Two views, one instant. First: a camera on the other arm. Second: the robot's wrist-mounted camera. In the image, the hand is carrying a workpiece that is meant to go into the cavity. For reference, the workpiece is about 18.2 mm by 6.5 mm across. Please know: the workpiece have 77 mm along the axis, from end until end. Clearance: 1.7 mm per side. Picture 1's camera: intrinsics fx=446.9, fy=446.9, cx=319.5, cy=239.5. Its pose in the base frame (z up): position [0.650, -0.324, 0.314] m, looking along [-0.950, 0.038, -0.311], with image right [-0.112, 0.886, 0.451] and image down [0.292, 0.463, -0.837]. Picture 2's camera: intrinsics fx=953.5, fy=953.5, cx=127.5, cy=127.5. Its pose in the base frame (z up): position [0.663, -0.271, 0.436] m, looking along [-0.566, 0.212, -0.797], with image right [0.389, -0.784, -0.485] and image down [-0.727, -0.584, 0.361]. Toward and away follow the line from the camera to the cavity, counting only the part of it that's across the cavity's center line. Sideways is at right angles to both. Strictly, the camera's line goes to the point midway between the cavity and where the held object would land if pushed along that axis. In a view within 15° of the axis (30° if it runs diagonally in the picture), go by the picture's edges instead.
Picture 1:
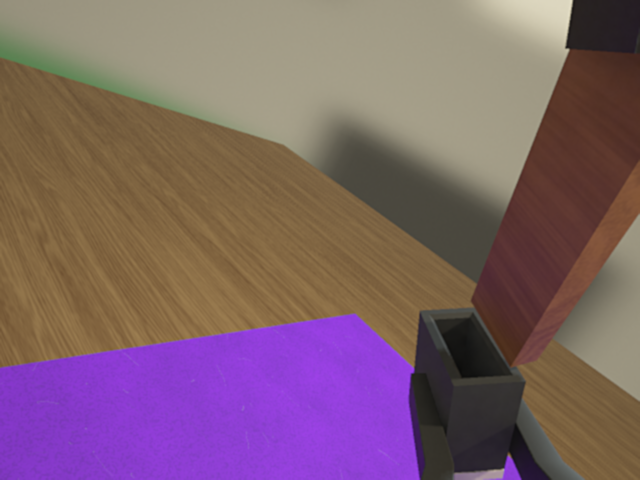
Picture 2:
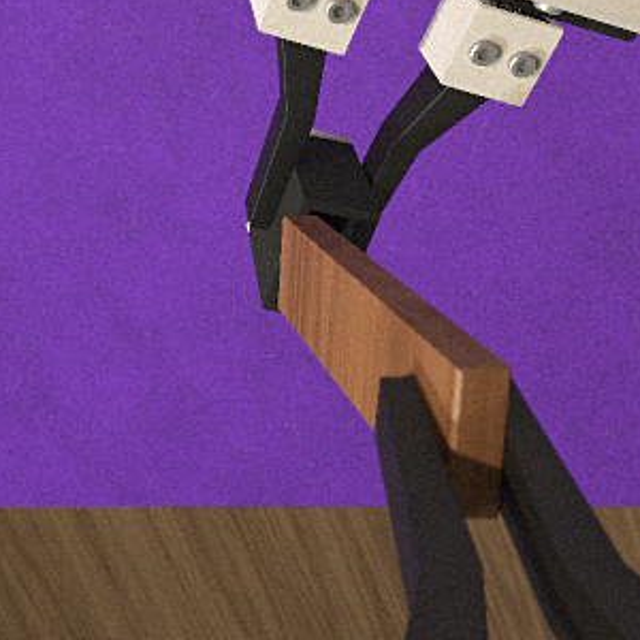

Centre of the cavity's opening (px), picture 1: (467, 341)
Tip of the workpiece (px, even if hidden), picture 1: (501, 330)
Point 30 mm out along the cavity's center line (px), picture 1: (485, 229)
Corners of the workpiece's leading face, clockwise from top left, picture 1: (472, 303), (493, 298), (532, 360), (510, 366)
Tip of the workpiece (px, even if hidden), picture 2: (296, 261)
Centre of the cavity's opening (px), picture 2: (320, 263)
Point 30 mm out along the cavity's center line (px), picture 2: (350, 365)
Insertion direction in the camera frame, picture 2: [0.01, -0.46, 0.89]
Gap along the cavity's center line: 5.0 mm
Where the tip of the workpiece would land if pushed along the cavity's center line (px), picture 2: (292, 246)
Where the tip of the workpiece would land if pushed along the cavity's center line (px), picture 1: (497, 347)
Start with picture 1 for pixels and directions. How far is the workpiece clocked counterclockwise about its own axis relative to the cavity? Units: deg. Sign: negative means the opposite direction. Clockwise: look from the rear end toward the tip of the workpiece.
10.3
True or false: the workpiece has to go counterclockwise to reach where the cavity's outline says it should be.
False.
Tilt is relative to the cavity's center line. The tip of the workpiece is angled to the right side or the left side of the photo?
It is angled to the left side.
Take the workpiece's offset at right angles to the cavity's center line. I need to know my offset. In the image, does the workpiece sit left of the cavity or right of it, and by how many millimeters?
Right of it, 6.9 mm
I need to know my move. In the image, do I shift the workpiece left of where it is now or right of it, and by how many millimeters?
Left of it, 6.9 mm
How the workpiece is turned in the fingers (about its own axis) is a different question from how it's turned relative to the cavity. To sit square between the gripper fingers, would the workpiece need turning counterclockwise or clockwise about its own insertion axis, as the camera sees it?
Counterclockwise
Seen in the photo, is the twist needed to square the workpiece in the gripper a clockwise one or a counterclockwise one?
It's a counterclockwise twist.
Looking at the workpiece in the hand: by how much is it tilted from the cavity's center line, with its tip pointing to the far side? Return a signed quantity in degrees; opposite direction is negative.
18.9
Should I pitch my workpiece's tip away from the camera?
No.
